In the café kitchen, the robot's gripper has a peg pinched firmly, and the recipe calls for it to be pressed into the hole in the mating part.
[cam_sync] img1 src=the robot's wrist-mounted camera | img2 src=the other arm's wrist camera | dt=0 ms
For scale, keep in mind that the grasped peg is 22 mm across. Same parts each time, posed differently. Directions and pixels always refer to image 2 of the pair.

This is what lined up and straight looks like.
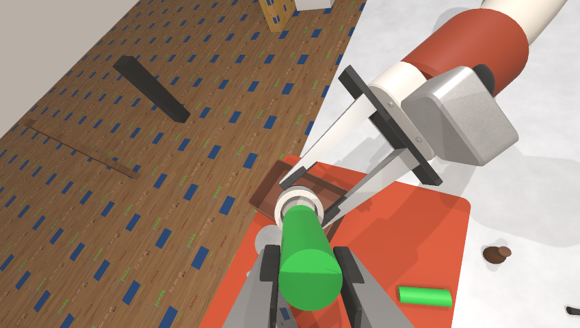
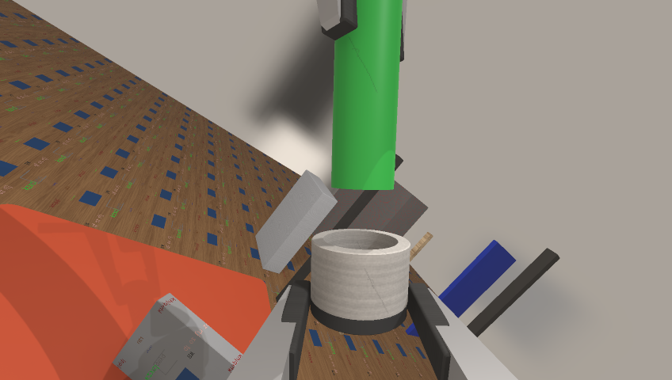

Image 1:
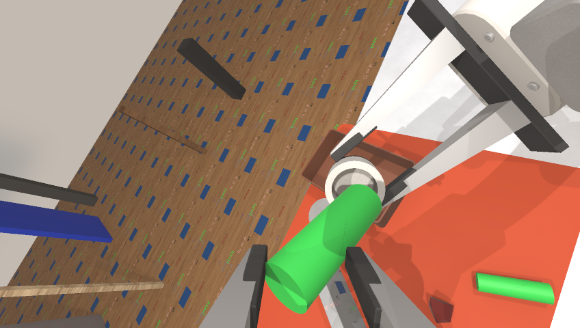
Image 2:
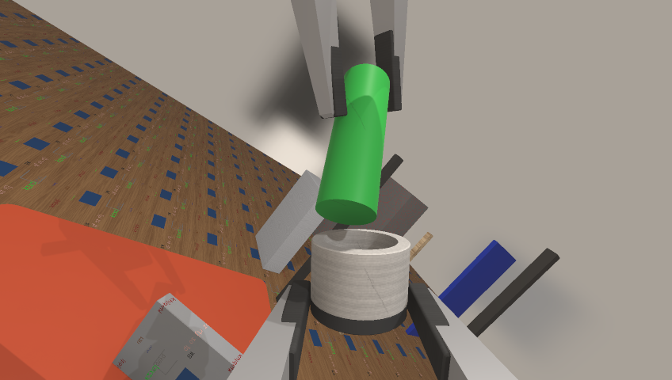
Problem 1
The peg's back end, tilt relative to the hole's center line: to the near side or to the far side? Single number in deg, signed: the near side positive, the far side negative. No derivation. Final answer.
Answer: -32
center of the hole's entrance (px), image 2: (360, 238)

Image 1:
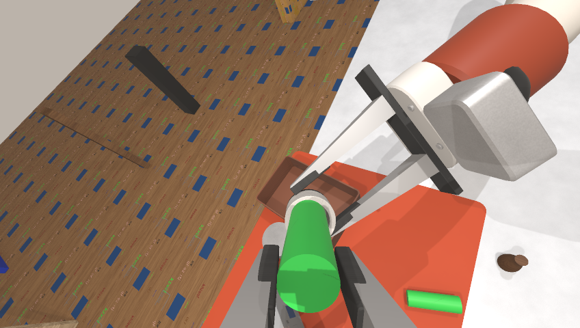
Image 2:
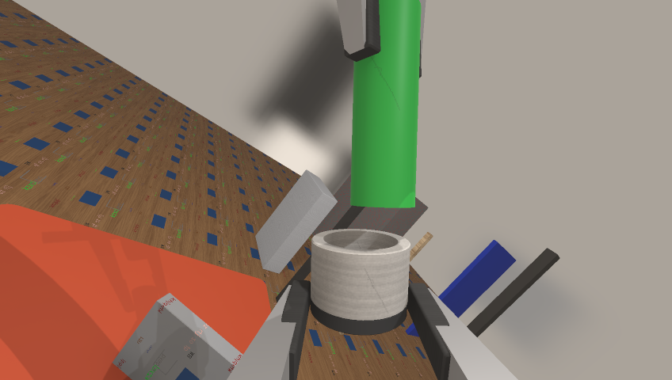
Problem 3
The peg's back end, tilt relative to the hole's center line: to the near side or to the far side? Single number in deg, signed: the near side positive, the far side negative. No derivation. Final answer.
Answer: -4
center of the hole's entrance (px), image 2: (360, 238)

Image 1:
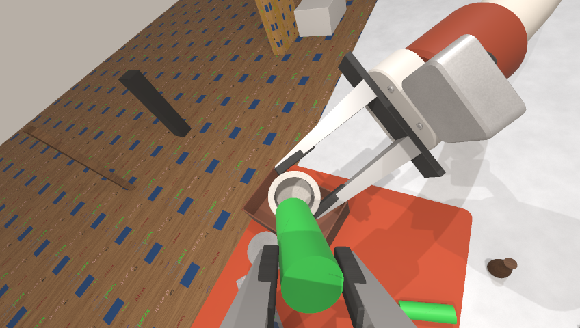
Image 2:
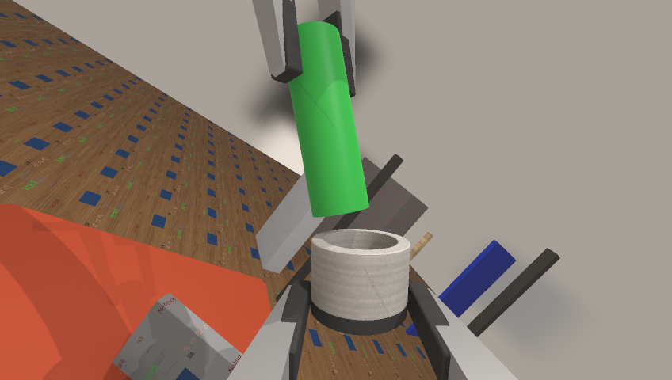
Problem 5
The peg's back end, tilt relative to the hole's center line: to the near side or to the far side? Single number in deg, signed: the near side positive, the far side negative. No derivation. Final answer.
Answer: -3
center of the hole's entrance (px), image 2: (360, 238)

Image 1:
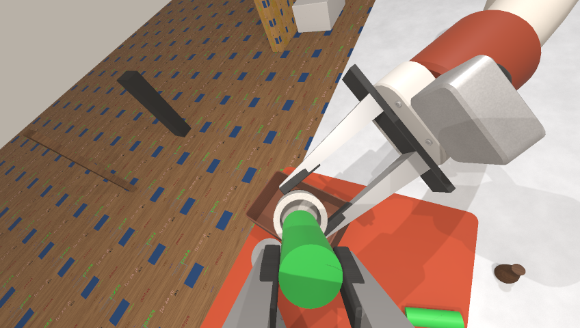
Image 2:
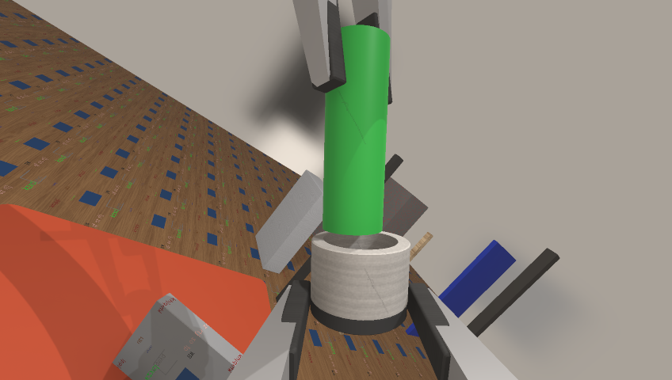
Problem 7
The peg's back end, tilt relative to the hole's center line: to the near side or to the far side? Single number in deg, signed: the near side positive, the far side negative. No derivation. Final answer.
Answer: 0
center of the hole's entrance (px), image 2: (360, 238)
